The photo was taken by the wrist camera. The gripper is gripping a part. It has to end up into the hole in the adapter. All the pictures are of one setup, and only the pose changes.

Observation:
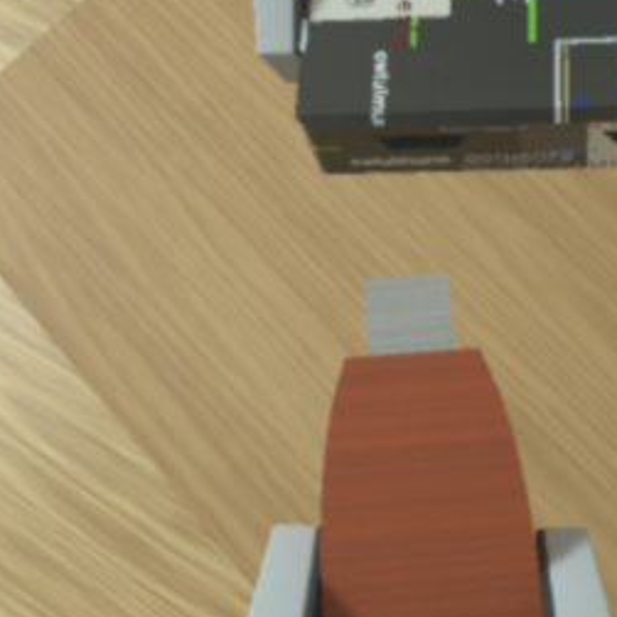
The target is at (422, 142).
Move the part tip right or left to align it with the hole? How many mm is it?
Right, 1.6 mm
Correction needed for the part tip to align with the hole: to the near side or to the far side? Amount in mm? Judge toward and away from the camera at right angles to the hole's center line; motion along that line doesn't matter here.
Near side, 0.2 mm
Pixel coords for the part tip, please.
(405, 279)
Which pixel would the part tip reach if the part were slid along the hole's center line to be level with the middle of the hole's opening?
(411, 142)

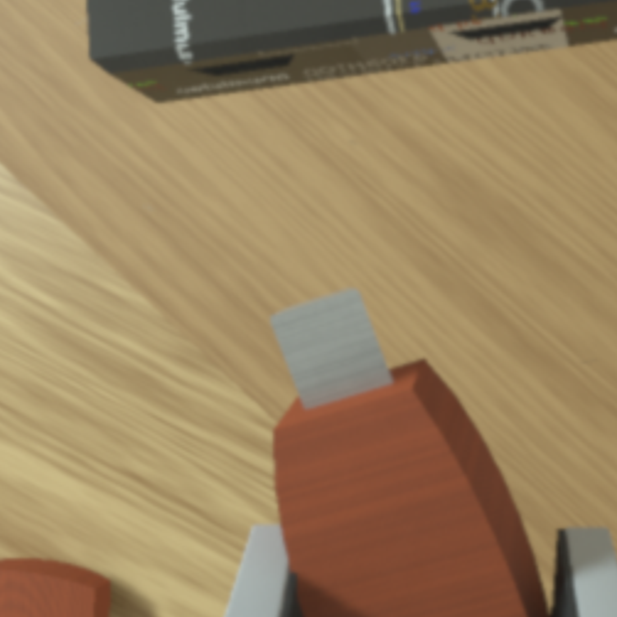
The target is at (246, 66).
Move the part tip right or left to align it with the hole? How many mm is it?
Left, 6.0 mm
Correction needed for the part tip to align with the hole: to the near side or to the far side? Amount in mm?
Far side, 2.4 mm
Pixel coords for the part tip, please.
(315, 300)
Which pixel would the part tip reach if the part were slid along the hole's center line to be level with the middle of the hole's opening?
(297, 57)

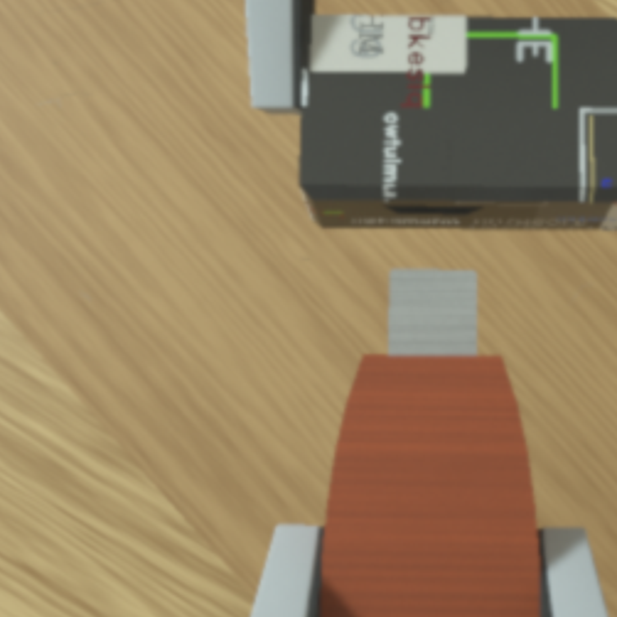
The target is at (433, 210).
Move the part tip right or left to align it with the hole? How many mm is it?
0.0 mm
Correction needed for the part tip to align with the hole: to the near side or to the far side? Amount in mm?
0.0 mm
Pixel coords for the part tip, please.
(433, 271)
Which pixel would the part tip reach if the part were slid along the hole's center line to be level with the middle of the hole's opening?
(433, 210)

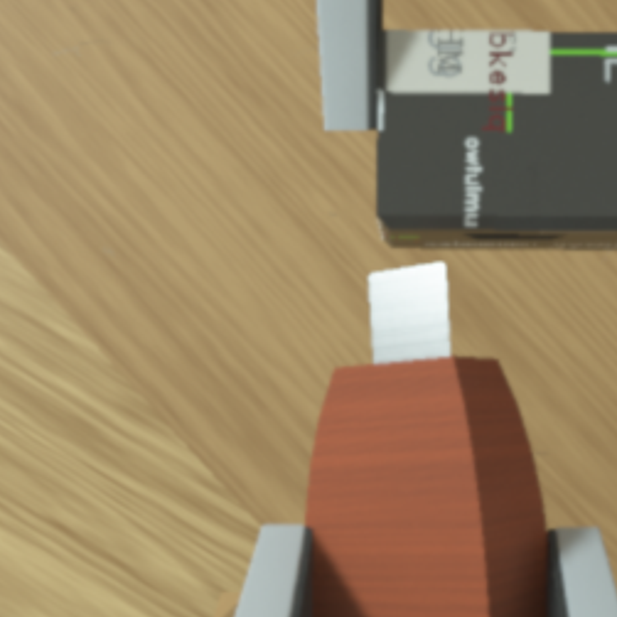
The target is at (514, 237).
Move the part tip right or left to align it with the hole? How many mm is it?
Right, 12.7 mm
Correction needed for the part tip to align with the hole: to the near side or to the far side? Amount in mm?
Near side, 1.5 mm
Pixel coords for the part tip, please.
(411, 269)
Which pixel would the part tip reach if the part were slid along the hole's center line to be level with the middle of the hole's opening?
(411, 238)

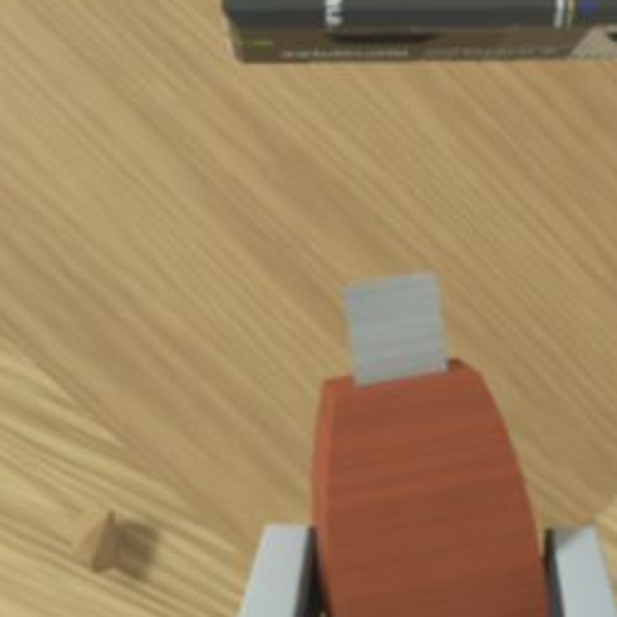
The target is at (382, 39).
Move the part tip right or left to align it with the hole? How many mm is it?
Right, 0.8 mm
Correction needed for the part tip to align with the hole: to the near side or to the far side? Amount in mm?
Near side, 8.7 mm
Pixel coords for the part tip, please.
(387, 278)
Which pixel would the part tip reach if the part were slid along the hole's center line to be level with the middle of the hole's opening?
(376, 61)
